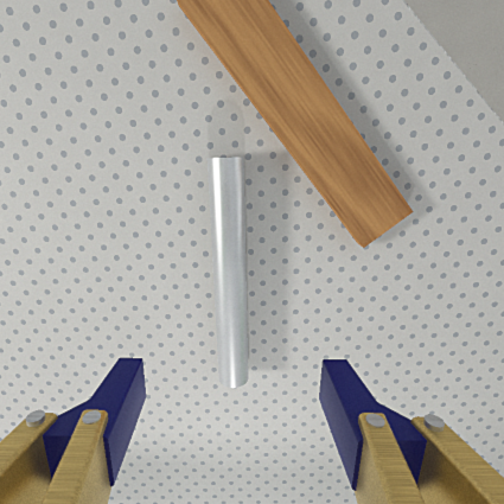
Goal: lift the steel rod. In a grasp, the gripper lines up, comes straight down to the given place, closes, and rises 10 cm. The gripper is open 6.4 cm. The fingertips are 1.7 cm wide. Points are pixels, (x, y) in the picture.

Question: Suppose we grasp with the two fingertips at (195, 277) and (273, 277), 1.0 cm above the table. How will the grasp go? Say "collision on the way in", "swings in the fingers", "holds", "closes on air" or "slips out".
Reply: holds
